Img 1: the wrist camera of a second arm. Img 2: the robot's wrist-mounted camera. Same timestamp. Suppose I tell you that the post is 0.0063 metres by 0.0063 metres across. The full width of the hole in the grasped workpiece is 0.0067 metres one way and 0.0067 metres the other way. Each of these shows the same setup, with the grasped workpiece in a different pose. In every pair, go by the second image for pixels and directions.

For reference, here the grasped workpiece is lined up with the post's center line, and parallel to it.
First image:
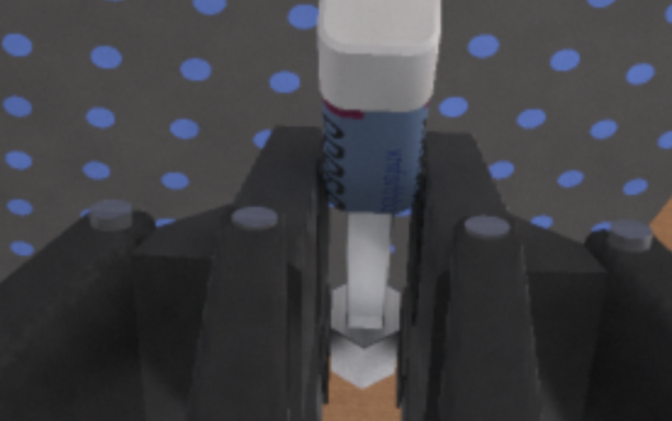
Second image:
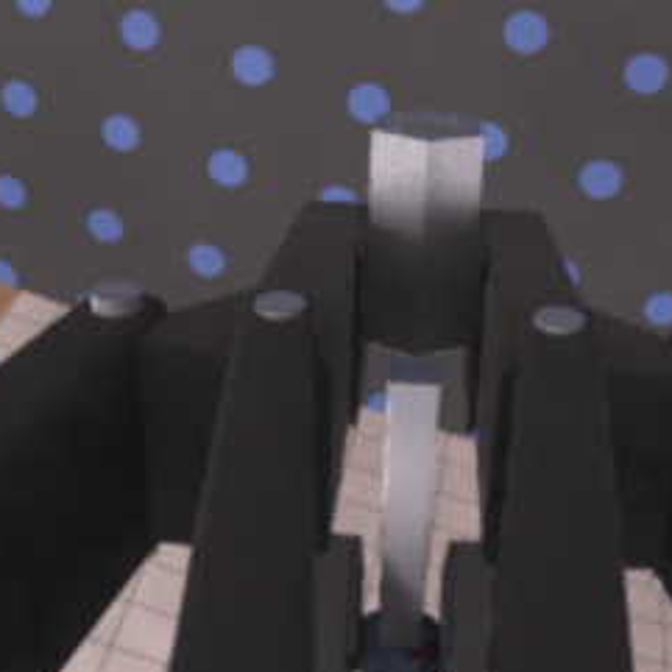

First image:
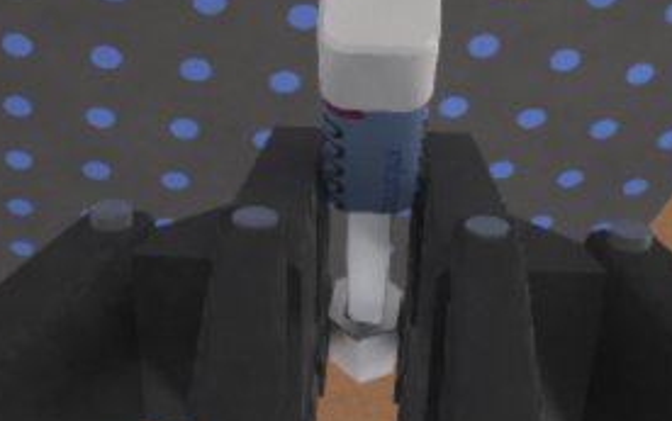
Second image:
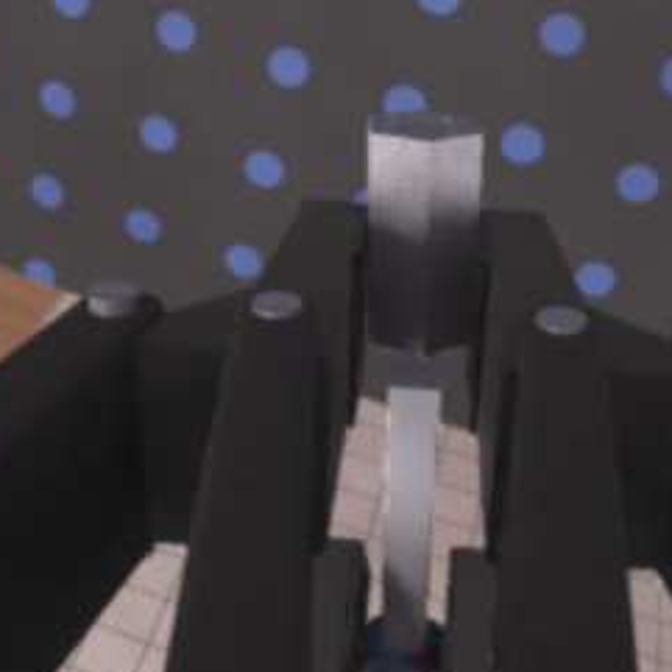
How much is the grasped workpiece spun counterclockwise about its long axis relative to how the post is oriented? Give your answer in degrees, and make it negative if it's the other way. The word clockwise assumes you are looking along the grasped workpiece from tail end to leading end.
8

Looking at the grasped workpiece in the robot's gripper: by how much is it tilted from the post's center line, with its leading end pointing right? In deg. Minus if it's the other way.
1

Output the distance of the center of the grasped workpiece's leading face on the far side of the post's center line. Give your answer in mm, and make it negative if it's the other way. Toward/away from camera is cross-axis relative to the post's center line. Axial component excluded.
1

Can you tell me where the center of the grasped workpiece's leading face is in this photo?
(419, 332)

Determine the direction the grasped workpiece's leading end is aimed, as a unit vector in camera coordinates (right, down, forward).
[-0.02, 0.95, 0.32]

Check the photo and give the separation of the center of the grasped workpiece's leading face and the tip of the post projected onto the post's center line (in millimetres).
6

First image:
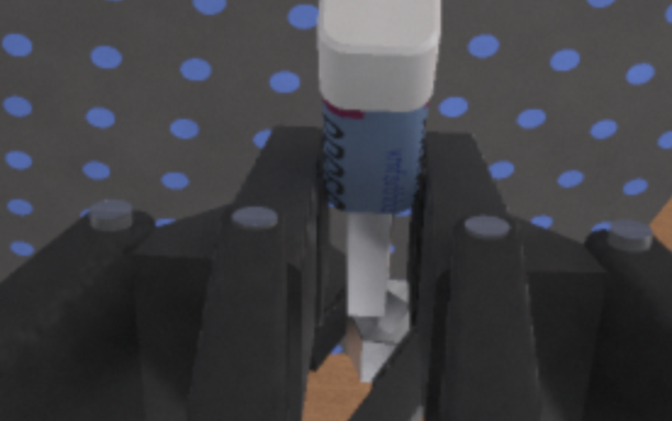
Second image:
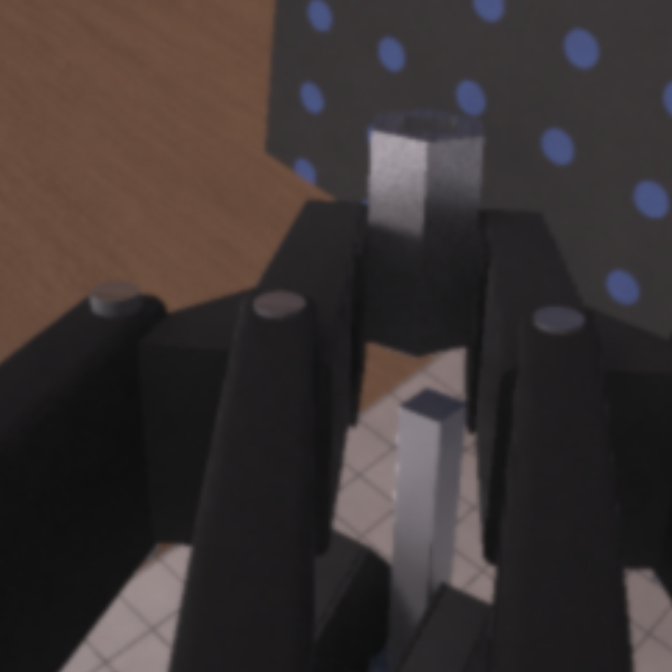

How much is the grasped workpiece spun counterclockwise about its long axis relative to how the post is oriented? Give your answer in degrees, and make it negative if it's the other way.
34

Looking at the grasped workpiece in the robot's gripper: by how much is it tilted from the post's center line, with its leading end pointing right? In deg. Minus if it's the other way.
0

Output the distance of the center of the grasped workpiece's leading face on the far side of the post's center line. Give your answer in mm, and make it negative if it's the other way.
3

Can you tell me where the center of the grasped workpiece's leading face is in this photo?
(417, 332)

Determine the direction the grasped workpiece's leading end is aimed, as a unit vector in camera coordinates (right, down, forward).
[-0.05, 0.95, 0.32]

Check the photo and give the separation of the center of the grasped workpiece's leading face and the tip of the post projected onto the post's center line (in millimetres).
8

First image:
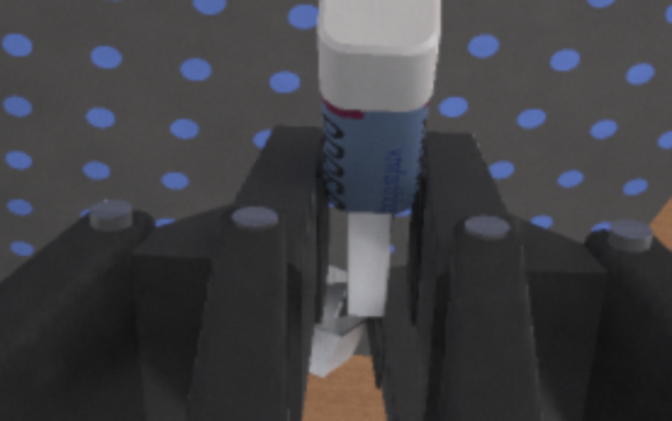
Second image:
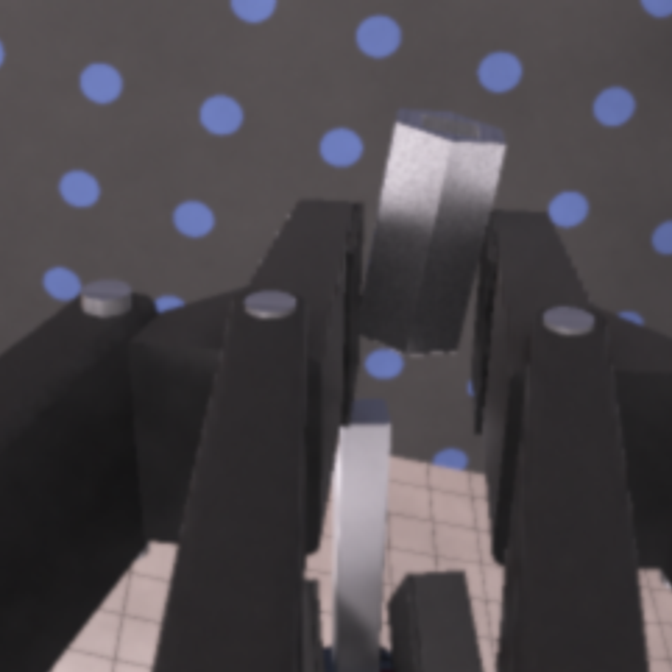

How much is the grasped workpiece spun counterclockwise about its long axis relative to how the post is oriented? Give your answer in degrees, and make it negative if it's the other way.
-10

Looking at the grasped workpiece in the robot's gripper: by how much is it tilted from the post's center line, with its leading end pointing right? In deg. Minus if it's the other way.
-8

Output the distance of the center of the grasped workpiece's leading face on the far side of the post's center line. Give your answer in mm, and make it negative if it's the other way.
4

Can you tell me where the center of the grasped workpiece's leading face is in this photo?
(406, 331)

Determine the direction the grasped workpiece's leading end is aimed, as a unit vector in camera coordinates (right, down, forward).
[-0.19, 0.94, 0.29]

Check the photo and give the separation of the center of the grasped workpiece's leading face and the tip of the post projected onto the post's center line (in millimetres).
10

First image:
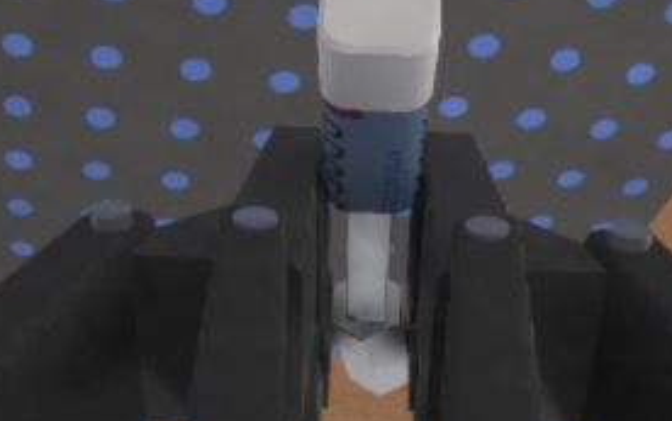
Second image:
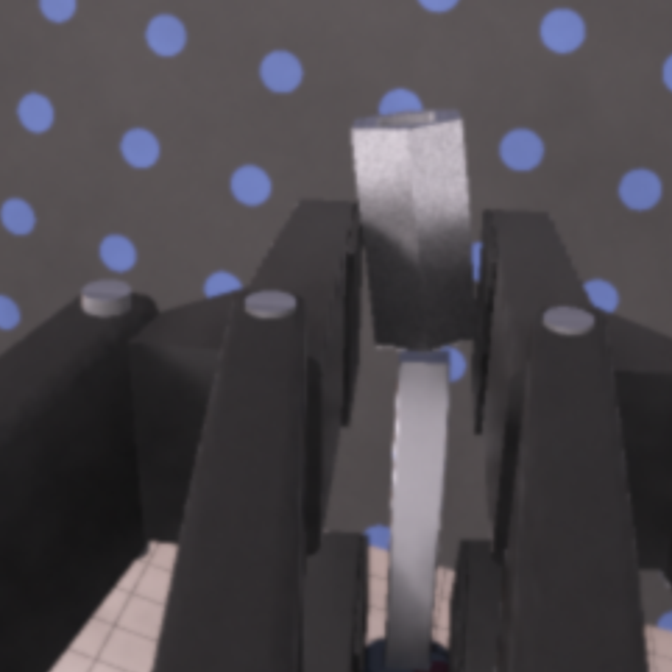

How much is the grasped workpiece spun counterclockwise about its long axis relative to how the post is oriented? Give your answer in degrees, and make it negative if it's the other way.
2

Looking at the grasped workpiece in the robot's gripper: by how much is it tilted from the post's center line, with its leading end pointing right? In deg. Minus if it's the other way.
8

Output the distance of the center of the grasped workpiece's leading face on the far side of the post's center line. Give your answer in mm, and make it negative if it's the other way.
0

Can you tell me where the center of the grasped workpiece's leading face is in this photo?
(426, 332)

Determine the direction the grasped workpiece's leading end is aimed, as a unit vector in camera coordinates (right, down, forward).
[0.09, 0.97, 0.22]

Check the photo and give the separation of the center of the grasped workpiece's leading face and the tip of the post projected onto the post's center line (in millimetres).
3
